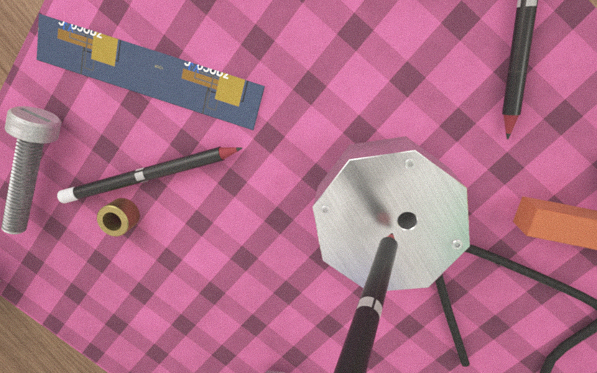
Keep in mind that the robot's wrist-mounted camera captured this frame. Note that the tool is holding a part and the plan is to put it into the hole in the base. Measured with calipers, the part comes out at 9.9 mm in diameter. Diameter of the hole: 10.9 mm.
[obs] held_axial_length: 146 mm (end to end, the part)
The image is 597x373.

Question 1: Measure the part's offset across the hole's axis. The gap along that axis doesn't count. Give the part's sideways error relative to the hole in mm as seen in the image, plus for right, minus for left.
-10.1 mm

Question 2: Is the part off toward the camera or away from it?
away

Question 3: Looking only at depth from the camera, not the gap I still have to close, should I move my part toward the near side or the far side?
Toward the near side.

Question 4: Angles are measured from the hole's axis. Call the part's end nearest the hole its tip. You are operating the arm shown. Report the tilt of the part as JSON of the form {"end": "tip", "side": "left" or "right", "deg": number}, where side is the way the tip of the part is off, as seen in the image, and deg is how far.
{"end": "tip", "side": "right", "deg": 12}

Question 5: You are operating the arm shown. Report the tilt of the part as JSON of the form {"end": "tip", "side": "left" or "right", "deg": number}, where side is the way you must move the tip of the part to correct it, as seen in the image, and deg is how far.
{"end": "tip", "side": "left", "deg": 12}
